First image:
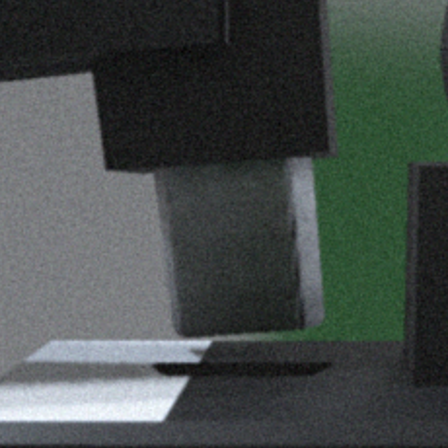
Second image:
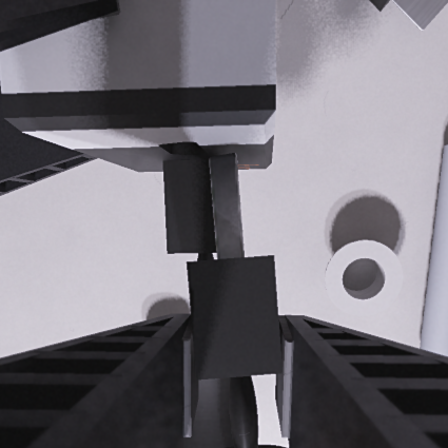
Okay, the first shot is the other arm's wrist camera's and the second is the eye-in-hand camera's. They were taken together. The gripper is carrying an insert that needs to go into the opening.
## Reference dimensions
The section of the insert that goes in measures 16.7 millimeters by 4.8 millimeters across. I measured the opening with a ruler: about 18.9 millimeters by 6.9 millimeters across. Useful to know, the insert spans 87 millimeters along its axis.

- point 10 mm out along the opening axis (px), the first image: [236, 268]

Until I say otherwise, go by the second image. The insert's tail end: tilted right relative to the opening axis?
yes

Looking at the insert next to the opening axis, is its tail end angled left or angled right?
right

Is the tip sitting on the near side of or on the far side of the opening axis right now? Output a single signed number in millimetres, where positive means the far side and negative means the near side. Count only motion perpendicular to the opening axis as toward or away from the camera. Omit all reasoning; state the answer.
-0.8

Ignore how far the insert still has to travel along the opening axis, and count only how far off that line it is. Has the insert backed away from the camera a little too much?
No
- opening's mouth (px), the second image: [183, 149]
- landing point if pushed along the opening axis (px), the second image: [223, 148]
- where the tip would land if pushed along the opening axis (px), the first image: [247, 354]
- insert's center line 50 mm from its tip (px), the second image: [245, 431]
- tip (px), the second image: [223, 162]
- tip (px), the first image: [246, 331]
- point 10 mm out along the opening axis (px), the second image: [186, 206]
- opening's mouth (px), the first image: [240, 369]
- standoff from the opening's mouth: 2.5 mm

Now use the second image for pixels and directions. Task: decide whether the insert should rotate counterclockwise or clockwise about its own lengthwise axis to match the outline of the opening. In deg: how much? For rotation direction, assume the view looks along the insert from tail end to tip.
counterclockwise, 3°
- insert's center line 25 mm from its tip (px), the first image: [220, 81]

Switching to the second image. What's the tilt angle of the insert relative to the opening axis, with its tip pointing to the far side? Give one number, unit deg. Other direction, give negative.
5
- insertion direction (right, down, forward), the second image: [-0.02, -0.98, -0.19]

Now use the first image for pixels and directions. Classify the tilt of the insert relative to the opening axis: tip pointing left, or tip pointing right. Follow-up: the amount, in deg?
right, 4°

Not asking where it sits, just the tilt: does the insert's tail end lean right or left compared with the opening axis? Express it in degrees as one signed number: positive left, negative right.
4
